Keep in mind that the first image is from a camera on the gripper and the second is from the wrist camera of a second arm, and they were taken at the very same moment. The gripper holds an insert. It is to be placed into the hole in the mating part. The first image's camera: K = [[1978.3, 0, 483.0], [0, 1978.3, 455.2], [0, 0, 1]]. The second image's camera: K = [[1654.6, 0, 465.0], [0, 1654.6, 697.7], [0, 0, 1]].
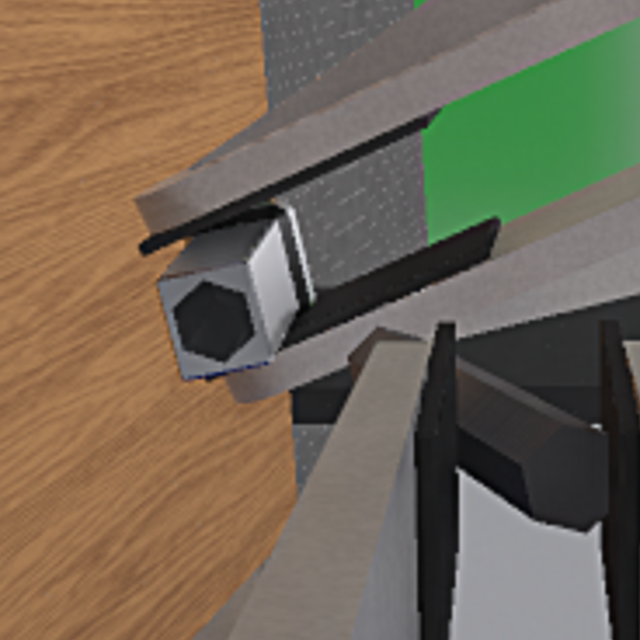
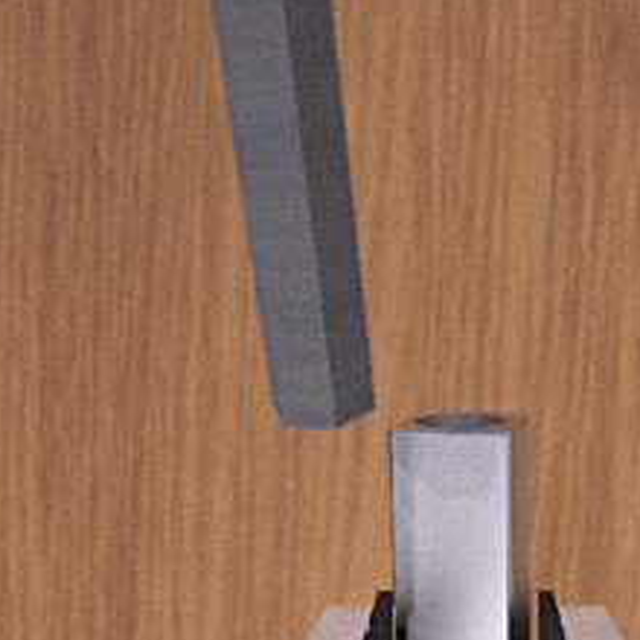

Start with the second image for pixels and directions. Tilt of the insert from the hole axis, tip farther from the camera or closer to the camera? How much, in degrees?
18° farther
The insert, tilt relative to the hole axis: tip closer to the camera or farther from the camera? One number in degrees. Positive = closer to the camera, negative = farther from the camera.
-18
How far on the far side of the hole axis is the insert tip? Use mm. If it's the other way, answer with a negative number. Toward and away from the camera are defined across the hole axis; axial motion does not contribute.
-16.0
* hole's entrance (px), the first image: [213, 321]
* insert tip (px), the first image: [387, 367]
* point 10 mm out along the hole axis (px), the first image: [200, 341]
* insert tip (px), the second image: [323, 406]
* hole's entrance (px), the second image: [461, 420]
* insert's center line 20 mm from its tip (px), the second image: [295, 188]
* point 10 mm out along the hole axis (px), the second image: [459, 318]
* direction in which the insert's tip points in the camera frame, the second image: [0.07, 0.79, 0.61]
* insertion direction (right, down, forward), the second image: [0.01, 0.94, 0.33]
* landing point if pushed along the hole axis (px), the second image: [325, 453]
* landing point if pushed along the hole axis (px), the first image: [390, 358]
